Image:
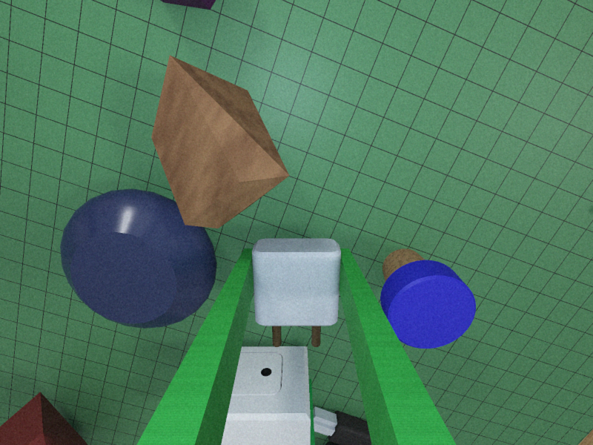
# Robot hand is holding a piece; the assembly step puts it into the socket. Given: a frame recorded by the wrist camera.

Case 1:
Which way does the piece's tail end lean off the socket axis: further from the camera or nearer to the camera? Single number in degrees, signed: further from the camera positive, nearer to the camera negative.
0
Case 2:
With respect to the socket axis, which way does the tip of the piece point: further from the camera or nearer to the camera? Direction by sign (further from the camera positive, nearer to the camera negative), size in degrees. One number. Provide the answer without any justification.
0
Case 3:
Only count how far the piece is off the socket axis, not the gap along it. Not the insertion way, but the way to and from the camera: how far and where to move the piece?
3 mm farther from the camera
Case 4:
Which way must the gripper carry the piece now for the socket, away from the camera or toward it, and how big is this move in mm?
Away from the camera, 3 mm.
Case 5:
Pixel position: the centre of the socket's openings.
(247, 372)
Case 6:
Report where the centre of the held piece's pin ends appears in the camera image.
(296, 344)
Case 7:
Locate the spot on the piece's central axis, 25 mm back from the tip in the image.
(296, 301)
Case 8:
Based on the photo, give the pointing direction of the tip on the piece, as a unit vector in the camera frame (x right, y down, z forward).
[0.00, 0.94, 0.35]
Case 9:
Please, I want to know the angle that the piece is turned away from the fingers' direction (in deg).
90
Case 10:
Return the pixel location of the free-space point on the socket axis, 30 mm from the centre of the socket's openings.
(244, 323)
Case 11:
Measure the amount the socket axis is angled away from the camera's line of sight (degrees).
46
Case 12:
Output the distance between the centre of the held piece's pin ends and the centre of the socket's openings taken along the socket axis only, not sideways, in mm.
17
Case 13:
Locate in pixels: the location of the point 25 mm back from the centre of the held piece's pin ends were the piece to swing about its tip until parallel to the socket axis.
(296, 301)
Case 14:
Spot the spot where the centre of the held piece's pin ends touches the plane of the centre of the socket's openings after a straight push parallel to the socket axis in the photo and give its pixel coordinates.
(296, 372)
